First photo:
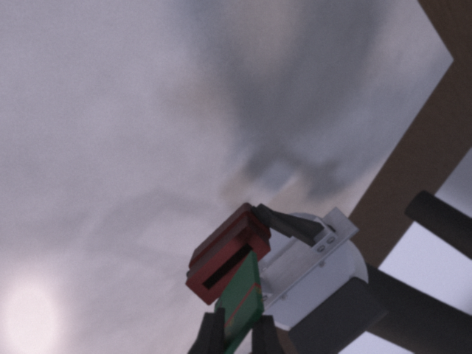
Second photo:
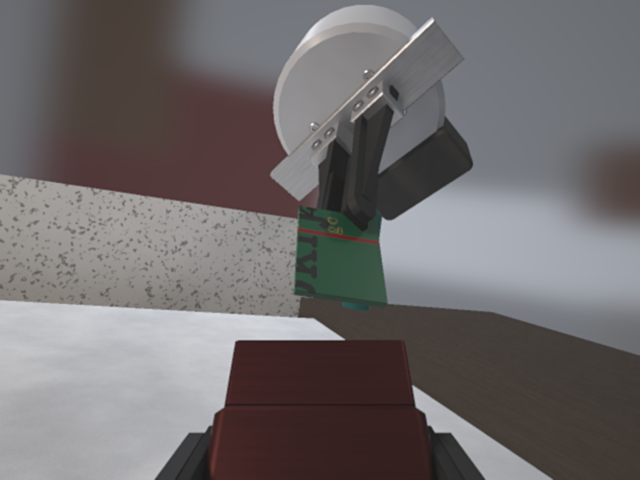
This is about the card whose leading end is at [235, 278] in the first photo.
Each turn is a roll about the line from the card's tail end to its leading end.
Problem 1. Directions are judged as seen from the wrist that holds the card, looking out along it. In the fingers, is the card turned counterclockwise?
No
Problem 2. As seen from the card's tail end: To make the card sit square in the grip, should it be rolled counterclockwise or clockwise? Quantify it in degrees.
31° counterclockwise
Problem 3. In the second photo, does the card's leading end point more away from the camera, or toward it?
Toward
